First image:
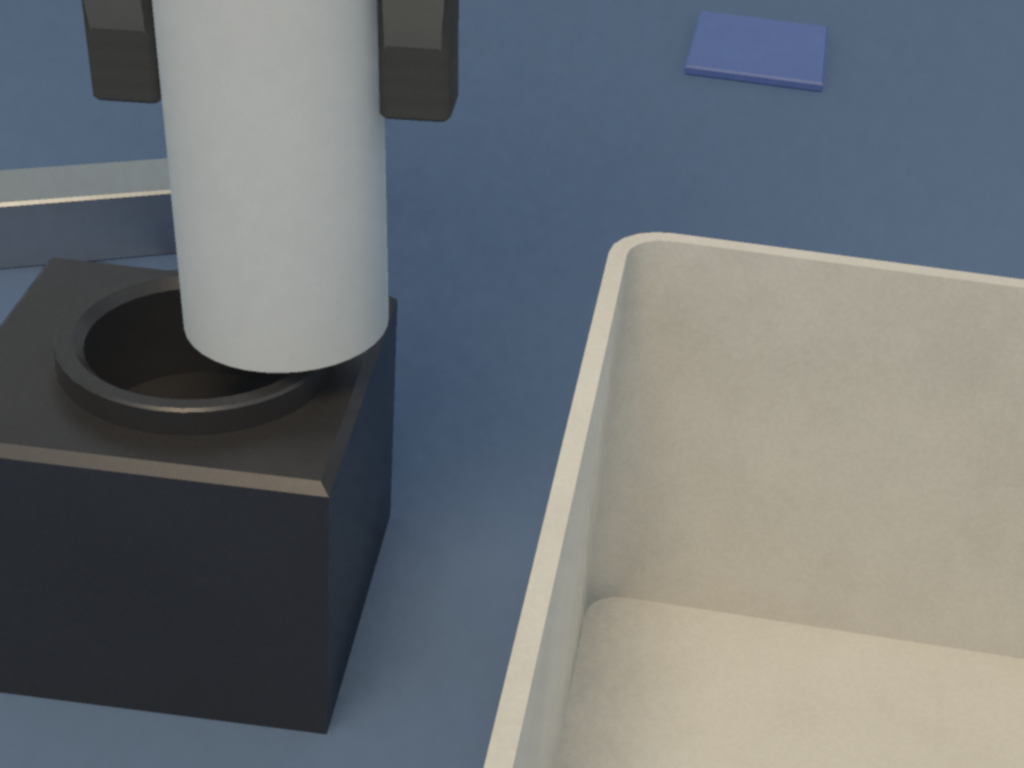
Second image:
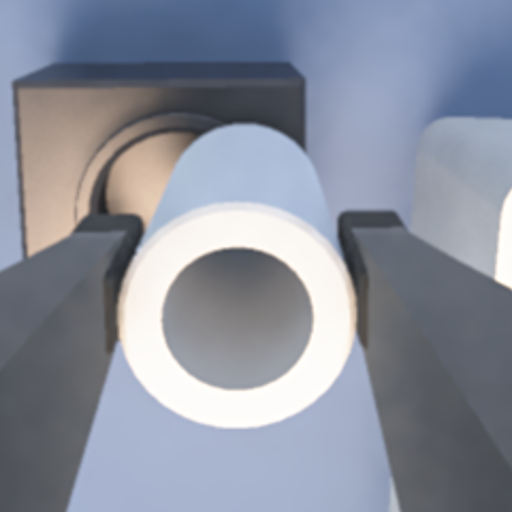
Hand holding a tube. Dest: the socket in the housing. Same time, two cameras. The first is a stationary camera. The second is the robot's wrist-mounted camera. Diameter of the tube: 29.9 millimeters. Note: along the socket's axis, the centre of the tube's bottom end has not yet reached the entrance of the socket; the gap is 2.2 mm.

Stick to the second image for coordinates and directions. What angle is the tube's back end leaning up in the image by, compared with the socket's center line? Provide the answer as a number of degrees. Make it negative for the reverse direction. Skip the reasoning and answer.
0
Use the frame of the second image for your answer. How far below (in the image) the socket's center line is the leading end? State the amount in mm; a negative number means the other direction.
-3
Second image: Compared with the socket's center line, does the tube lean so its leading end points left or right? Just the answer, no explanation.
right
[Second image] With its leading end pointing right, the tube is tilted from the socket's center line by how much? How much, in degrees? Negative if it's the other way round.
2
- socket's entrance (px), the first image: (196, 333)
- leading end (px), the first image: (287, 318)
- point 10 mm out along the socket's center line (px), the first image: (193, 273)
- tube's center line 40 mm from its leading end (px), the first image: (271, 61)
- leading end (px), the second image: (244, 199)
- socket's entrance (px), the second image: (179, 215)
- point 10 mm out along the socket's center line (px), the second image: (177, 229)
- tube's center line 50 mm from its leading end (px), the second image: (239, 288)
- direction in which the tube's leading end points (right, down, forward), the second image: [-0.04, -0.19, 0.98]
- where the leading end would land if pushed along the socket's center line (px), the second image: (244, 197)
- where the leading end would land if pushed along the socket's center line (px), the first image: (287, 331)
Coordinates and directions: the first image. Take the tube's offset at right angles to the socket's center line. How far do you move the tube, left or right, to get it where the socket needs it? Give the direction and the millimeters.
13 mm left
